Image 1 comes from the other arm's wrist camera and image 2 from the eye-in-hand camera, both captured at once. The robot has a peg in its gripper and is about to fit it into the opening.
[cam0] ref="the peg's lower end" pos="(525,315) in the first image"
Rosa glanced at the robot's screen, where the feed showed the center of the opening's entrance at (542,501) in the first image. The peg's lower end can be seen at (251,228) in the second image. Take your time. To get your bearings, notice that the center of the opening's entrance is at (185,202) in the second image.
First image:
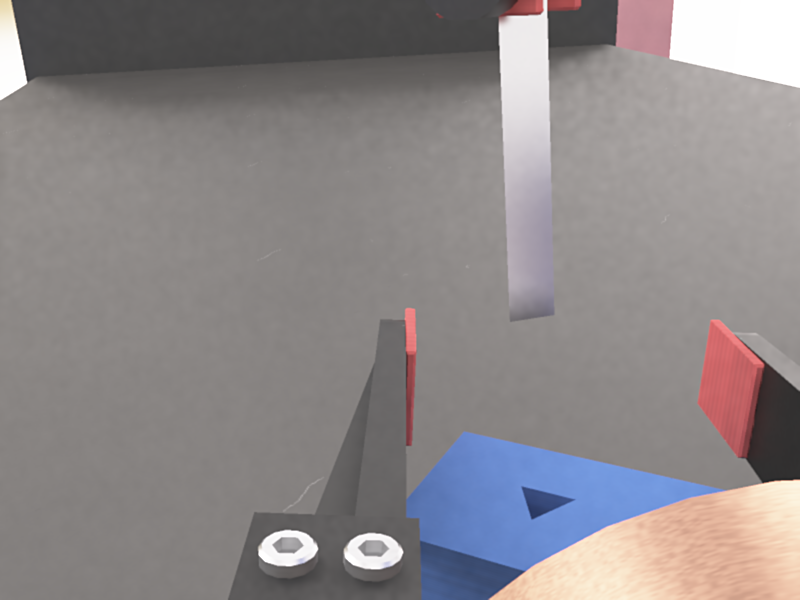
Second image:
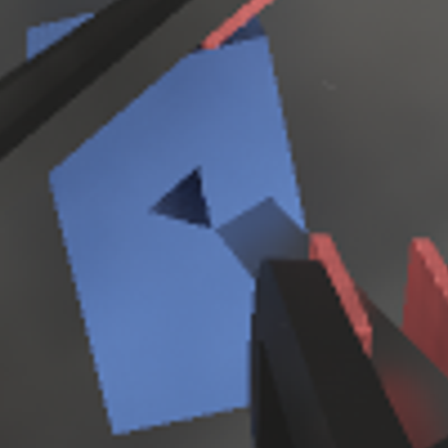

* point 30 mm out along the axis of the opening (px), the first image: (548,322)
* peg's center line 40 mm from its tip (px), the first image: (516,40)
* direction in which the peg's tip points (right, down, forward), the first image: [0.06, 0.97, 0.23]
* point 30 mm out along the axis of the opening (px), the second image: (207,292)
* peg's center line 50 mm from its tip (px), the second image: (371,367)
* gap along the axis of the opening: 28 mm
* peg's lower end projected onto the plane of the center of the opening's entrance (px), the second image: (226,151)
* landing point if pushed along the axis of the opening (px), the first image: (522,471)
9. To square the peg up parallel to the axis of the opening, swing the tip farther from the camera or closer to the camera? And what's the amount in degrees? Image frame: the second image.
closer, 5°
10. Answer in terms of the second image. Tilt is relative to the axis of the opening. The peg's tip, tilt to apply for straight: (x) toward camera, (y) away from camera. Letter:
x
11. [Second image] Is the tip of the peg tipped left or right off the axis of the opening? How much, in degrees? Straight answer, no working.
left, 7°
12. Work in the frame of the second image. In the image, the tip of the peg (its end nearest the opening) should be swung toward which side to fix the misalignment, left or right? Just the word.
right
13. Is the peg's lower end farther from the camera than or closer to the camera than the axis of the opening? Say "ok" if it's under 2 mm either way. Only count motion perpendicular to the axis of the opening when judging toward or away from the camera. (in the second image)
closer
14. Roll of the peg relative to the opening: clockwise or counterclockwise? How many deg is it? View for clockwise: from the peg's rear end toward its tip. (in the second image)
clockwise, 13°
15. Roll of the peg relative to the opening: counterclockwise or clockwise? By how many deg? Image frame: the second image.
clockwise, 13°
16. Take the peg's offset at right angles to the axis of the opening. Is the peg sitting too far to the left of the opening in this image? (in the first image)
Yes
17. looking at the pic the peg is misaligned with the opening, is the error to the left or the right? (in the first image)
to the left
